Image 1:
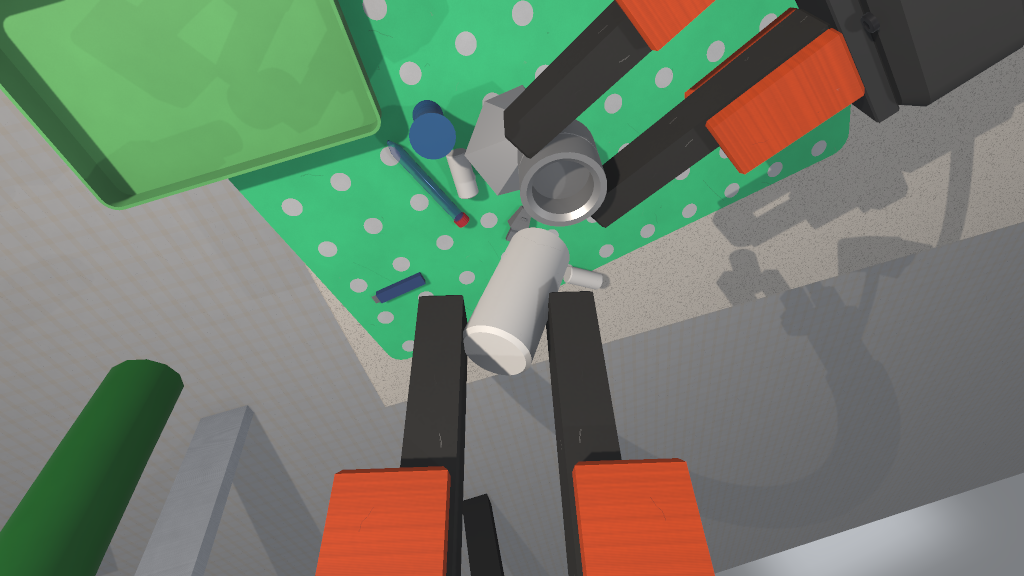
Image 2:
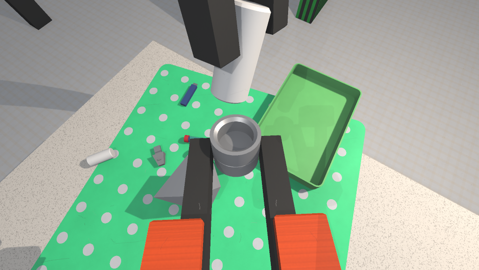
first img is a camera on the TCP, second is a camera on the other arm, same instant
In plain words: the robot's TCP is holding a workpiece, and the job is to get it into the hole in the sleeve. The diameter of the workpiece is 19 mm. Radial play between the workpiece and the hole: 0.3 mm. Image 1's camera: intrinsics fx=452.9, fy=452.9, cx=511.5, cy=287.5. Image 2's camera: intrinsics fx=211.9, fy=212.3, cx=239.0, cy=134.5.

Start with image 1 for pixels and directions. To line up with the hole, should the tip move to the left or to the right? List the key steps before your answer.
Tip at [540, 250], hole at [563, 191]
Gap along the axis ≈ 14.3 mm
Pushed straight in, it lands at [537, 222]
Its miss has a component of 30.6 px to the left
Scale that way ≈ 3.13 px/mm
Offset = 30.6 / 3.13 = 9.8 mm
Answer: right
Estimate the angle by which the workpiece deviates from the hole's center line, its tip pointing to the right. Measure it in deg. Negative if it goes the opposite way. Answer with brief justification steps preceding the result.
Tip at [540, 250]
30 mm back along its center line: [508, 321]
If it were straight, that would be at [548, 325]
The difference has a component of 39.3 px to the left
At about 3.79 px/mm, that's 39.3 / 3.79 = 10.4 mm
Its tail end leans asin(10.4 / 30) = 20° that way, so its tip points to the right
Answer: 20
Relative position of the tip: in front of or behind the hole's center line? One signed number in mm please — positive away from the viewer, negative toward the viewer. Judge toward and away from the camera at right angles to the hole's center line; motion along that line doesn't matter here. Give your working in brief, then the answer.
Image 1: tip at [540, 250], hole at [563, 191]
Image 2: tip at [228, 95], hole at [235, 133]
Let g be the gap along the axis, d the offset away from image 1's camera, and s the offset to the right in image 1
s ≈ -9.8 mm
In image 1 it looks 15.8 mm out along the axis: 0.57 g + 0.82 d + 0.05 s = 15.8
In image 2 it looks -2.8 mm across the axis (right is positive): -0.83 d - 0.56 s = -2.8
Solving: g = 14.2 mm, d = 10.0 mm
Answer: 10.0
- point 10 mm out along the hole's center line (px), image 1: [567, 210]
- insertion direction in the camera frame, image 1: [-0.03, -0.71, 0.70]
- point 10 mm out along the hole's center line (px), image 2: [235, 120]
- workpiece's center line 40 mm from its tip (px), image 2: [248, 5]
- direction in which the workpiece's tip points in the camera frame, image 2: [-0.22, 0.78, 0.59]
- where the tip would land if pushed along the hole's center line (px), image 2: [229, 114]
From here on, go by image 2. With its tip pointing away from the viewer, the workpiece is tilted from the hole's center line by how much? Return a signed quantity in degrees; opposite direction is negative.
-15
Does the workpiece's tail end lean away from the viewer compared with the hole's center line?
yes
